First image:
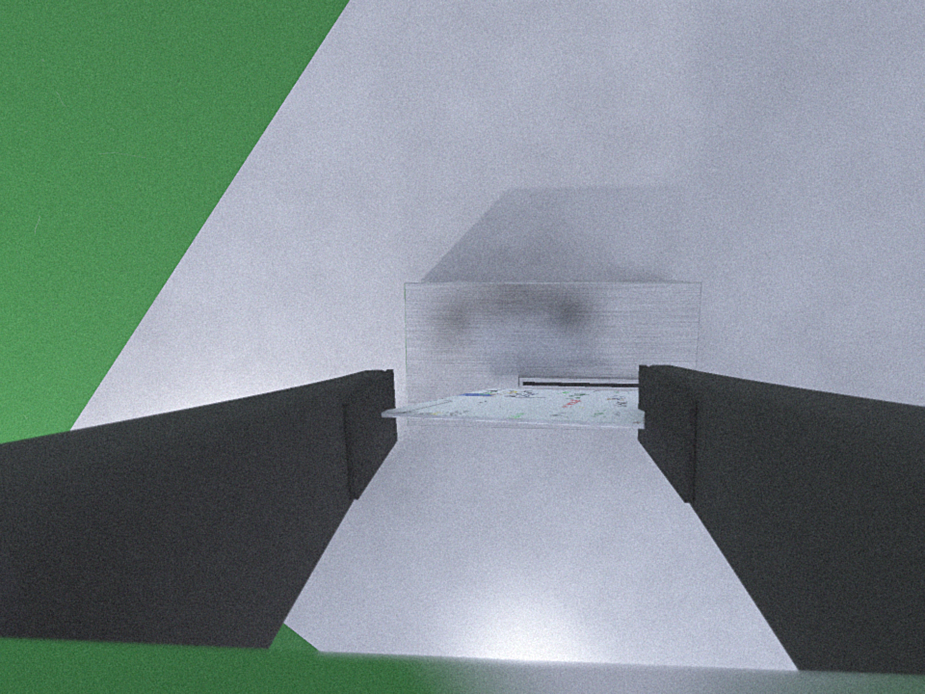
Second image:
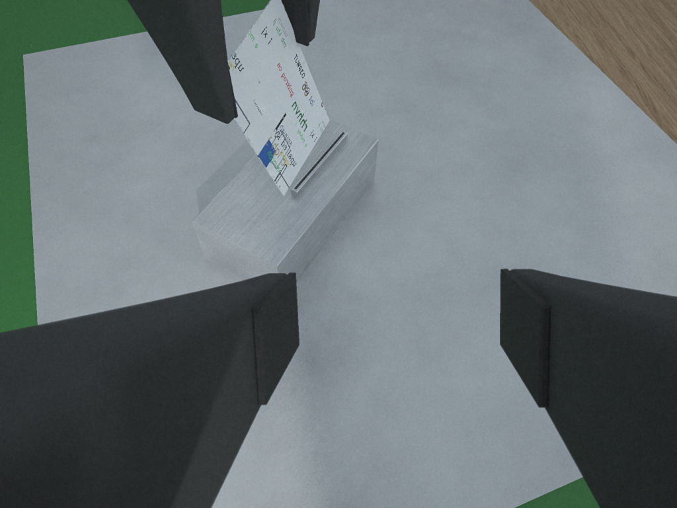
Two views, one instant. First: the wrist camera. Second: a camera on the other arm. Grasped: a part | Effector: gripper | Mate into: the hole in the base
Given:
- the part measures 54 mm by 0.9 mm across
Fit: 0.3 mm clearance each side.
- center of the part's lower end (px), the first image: (563, 391)
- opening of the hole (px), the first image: (595, 384)
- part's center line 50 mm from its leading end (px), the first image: (535, 403)
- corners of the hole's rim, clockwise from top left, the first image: (524, 381), (668, 384), (667, 388), (524, 385)
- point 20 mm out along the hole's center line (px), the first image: (605, 398)
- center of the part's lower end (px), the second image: (306, 157)
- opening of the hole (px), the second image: (320, 159)
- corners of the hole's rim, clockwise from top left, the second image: (342, 132), (344, 133), (296, 188), (294, 187)
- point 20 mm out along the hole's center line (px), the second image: (320, 134)
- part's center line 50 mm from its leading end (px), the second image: (275, 95)
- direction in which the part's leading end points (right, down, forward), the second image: [0.24, 0.43, 0.87]
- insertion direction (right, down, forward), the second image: [-0.02, 0.56, 0.83]
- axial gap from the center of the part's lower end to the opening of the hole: 13 mm
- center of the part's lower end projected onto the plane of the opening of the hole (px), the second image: (307, 173)
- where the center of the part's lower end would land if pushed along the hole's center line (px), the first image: (560, 383)
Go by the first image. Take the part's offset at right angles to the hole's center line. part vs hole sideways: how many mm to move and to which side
13 mm, right
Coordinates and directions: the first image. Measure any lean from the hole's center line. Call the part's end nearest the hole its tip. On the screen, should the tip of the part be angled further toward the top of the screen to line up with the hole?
Yes
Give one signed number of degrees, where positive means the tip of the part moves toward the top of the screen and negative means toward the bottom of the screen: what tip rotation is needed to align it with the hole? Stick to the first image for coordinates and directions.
9
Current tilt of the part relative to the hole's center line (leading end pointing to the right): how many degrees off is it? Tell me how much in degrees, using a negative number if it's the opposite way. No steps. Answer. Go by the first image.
14
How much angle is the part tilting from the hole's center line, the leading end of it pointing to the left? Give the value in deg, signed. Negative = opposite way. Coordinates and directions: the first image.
-14
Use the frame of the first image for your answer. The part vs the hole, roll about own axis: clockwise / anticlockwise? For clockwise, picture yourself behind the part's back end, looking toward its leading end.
anticlockwise
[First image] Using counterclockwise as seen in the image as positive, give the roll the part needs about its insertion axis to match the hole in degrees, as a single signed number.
-2
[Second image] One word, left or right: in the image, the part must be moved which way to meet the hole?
right
